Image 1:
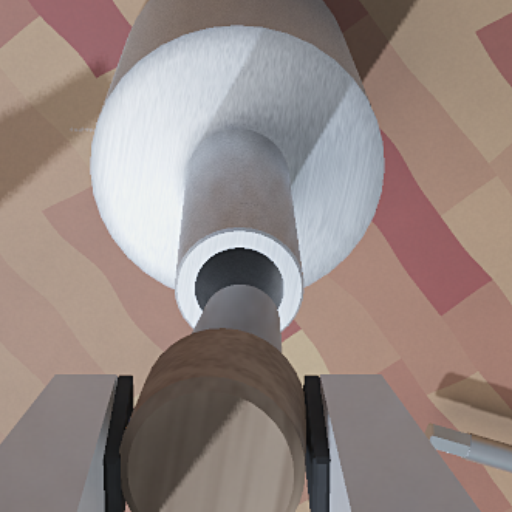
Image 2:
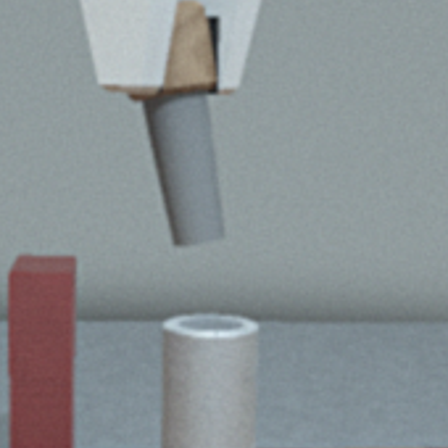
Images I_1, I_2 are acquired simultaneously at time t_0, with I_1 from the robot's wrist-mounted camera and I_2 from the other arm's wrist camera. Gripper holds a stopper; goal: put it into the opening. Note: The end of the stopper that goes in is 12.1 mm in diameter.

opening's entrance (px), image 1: [239, 288]
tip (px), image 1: [240, 323]
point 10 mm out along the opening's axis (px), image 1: [239, 323]
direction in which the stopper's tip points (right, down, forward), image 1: [0.07, -0.07, 1.00]
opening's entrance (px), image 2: [210, 324]
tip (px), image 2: [199, 241]
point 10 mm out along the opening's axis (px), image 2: [211, 272]
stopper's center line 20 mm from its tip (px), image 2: [181, 136]
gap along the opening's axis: 15.6 mm
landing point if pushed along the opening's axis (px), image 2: [198, 322]
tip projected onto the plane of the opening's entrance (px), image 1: [239, 269]
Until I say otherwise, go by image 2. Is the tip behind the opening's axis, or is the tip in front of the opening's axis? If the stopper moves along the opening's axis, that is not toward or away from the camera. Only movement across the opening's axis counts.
behind
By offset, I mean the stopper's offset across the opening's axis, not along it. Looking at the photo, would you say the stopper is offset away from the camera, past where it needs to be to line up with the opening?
Yes
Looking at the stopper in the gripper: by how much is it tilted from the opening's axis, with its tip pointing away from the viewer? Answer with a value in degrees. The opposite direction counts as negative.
-2
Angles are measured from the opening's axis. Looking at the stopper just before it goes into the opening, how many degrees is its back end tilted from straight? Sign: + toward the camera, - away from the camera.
-2°
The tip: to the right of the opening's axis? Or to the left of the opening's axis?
left
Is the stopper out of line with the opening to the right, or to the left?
left
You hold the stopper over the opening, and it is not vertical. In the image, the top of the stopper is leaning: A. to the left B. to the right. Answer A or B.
A
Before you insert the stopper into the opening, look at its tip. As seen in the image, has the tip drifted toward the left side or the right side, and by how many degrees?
The right side, 11 degrees
